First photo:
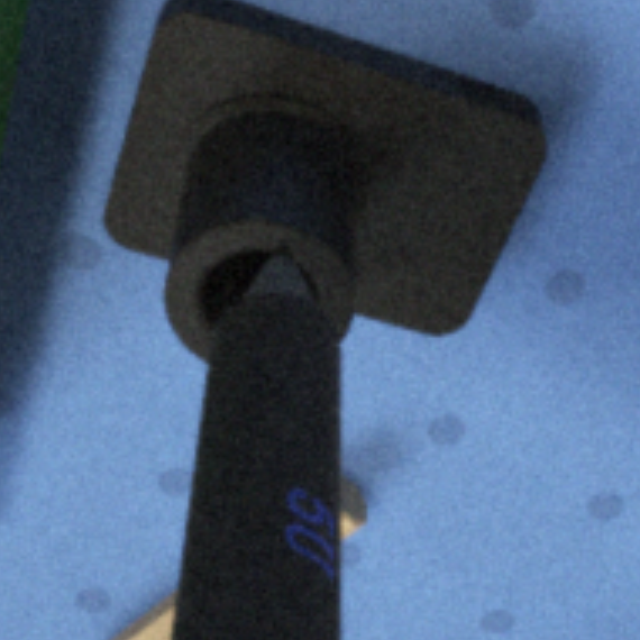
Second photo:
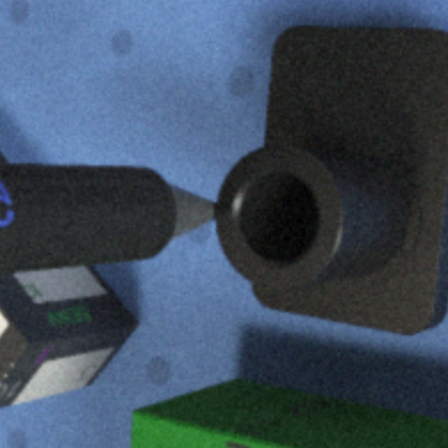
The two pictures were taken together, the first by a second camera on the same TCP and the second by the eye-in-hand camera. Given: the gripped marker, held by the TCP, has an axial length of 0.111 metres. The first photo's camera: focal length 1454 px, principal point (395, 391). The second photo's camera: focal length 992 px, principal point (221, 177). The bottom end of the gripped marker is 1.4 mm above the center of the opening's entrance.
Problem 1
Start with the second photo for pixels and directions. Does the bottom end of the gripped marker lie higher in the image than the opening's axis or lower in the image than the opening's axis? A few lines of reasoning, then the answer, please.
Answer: Leading end at (222, 210), opening at (275, 217)
Gap along the axis ≈ 1.4 mm
Pushed straight in, it lands at (226, 210)
Its miss has a component of 8.9 px toward the top of the picture
Scale that way ≈ 5.87 px/mm
Offset = 8.9 / 5.87 = 1.5 mm
Answer: Higher
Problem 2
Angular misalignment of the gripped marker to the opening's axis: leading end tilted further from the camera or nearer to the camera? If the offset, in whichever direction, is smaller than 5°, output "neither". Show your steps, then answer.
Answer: If it were straight, the gripped marker would be seen about 32° from end-on
It's seen about 34° from end-on
Its rear end leans 34 - 32 = 2° further from the camera, so its leading end points nearer to the camera
Answer: neither
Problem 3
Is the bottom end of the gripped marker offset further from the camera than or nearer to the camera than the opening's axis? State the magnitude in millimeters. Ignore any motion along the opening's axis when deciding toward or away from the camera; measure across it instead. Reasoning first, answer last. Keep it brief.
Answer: The second photo: leading end at (222, 210), opening at (275, 217)
The first photo: leading end at (282, 249), opening at (259, 304)
Let g be the gap along the axis, d the offset away from the second photo's camera, and s the offset downward in the second photo
s ≈ -1.5 mm
In the second photo it looks 9.0 mm out along the axis: 0.48 g + 0.88 d + 0.01 s = 9.0
In the first photo it looks -7.0 mm out along the axis: 0.56 g - 0.83 d - 0.06 s = -7.0
Solving: g = 1.4 mm, d = 9.5 mm
Answer: 9.5 mm further
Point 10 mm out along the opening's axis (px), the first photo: (255, 350)
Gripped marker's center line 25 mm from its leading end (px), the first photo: (275, 361)
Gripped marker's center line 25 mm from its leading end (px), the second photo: (129, 213)
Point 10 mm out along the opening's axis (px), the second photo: (245, 218)
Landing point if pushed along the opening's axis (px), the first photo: (282, 243)
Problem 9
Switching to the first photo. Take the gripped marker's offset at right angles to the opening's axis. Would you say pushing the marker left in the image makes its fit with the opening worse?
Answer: No
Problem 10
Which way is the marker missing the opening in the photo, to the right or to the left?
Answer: It's missing it to the right.
